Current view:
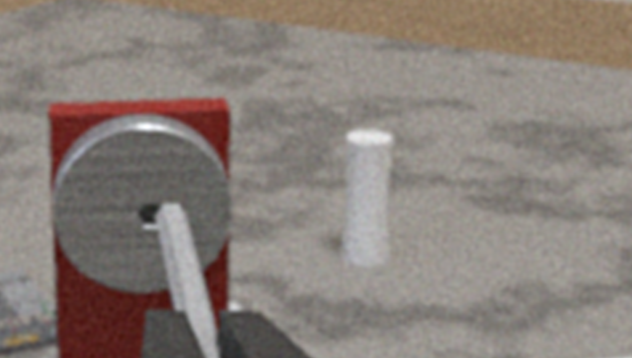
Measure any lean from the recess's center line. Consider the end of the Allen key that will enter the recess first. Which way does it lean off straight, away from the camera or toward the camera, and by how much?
Toward the camera, 3.9°
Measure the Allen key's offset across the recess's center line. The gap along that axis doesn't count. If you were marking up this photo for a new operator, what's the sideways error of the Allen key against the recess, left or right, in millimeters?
Right, 2.6 mm
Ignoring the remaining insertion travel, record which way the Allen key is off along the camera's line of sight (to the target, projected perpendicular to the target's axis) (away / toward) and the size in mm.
Toward, 12.0 mm
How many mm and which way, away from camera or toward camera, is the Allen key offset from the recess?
12.0 mm toward the camera.
